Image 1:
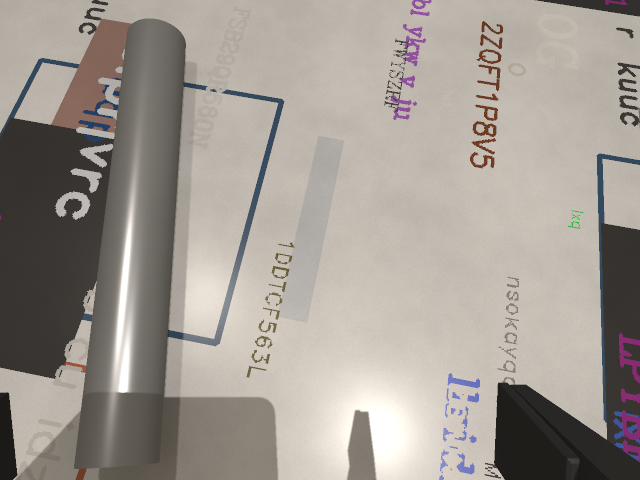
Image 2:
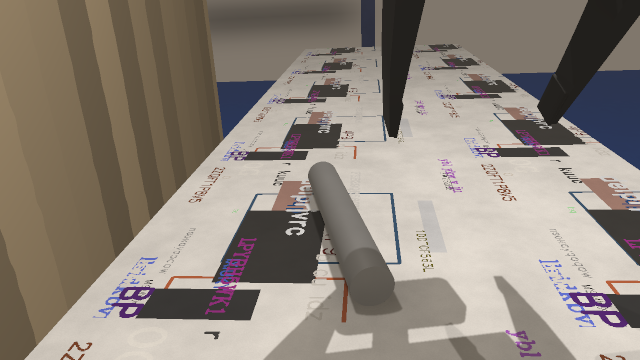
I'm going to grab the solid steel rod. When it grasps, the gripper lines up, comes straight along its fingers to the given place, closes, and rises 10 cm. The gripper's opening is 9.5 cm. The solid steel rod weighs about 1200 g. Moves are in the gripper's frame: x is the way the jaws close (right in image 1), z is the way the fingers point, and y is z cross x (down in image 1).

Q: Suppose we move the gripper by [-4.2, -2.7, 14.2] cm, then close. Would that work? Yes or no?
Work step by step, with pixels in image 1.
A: Open fingertips: [95, 222] and [296, 220]
Their height above the table: 1.1 cm
Way in: clear.
The fingers overlap it by 2.8 cm from their tips.
Width at the pads: 3.0 cm
Once gripped, the pads press on it head-on.
Weight: about 1200 g
Center of mass: [140, 216]
The pads can hold that.
Answer: Yes

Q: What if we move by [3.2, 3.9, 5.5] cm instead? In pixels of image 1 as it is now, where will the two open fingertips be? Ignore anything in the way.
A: [228, 452] and [521, 445]

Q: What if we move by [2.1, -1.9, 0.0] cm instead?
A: [118, 340] and [605, 331]
